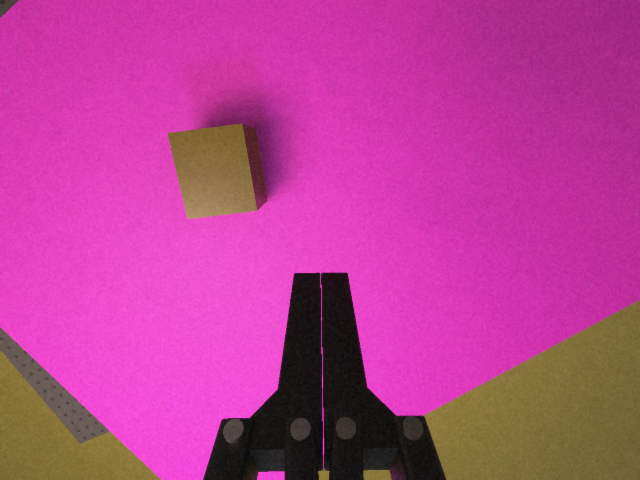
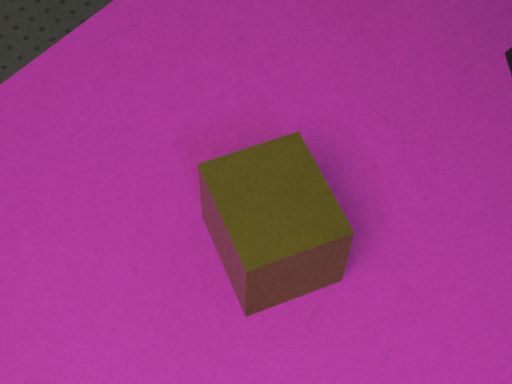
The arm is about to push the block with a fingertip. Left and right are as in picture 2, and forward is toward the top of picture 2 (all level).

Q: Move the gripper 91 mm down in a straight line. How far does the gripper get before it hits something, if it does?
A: All the way
